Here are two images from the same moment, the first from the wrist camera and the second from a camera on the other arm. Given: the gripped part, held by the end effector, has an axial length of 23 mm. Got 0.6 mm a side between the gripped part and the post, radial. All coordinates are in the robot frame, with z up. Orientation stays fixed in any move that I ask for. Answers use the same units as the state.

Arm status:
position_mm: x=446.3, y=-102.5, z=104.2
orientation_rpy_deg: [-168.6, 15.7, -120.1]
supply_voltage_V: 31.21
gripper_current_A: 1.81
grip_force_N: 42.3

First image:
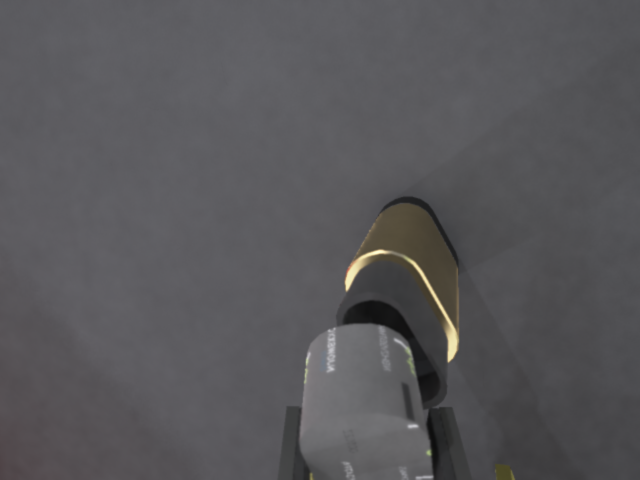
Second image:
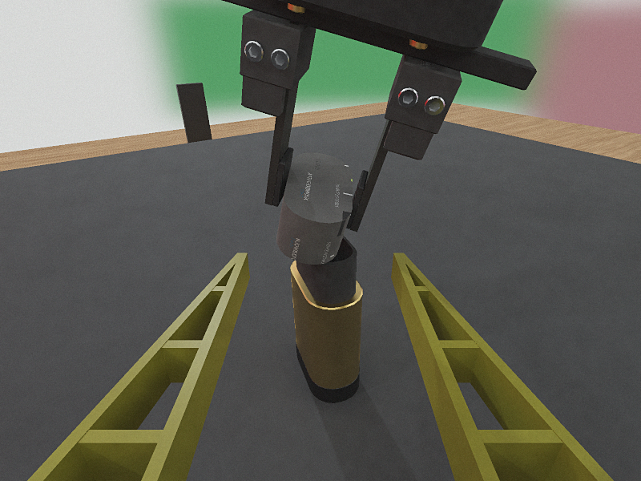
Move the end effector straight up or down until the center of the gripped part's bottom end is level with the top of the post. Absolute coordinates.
x=446.3, y=-102.5, z=94.6
